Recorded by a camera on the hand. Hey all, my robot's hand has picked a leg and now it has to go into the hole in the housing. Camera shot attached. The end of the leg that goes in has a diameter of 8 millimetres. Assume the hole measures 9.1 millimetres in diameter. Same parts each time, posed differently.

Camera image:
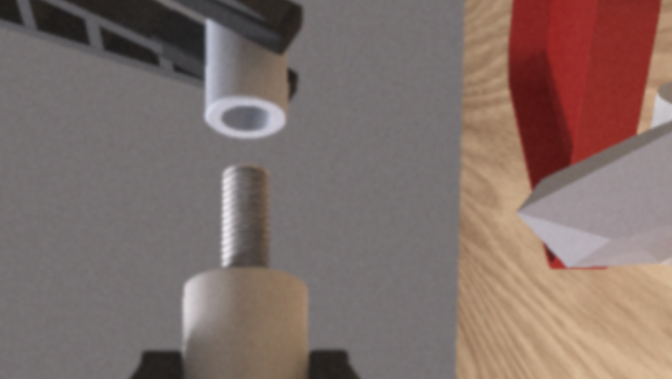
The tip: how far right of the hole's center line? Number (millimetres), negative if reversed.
0.0
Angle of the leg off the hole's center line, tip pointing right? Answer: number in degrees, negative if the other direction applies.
0
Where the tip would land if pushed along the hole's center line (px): [246, 118]
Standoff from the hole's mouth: 10.8 mm

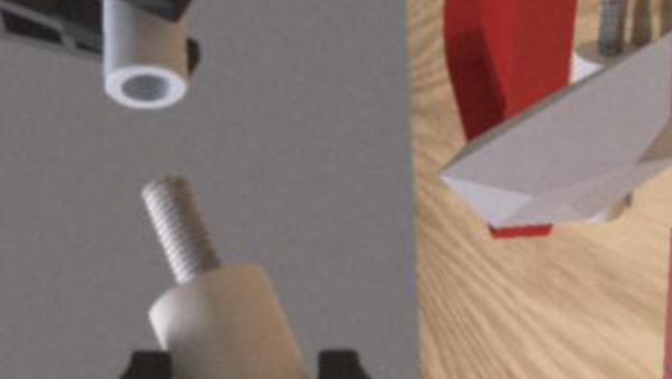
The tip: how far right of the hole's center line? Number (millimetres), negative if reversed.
2.3
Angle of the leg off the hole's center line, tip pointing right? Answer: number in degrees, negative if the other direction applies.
-17
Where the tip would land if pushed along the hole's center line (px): [160, 86]
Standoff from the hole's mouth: 19.9 mm

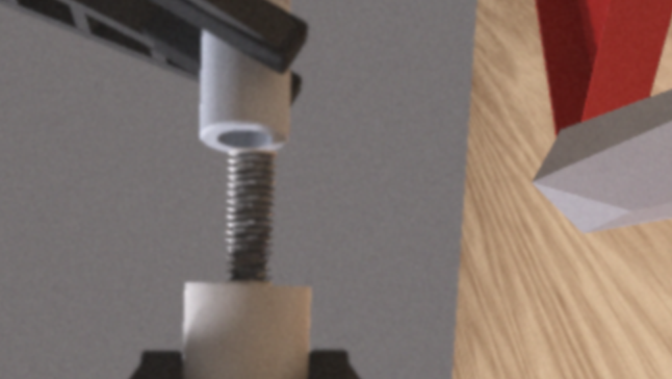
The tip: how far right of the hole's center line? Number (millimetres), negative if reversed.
1.4
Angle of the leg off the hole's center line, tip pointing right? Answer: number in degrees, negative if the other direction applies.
1
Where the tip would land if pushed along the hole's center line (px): [253, 139]
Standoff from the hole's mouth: 2.0 mm

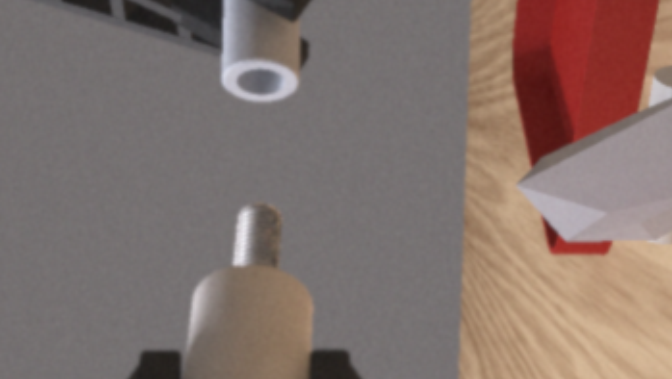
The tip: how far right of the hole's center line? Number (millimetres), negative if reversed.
0.2
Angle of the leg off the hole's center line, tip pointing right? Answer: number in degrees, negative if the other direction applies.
3
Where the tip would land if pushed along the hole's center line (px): [262, 95]
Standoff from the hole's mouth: 25.8 mm
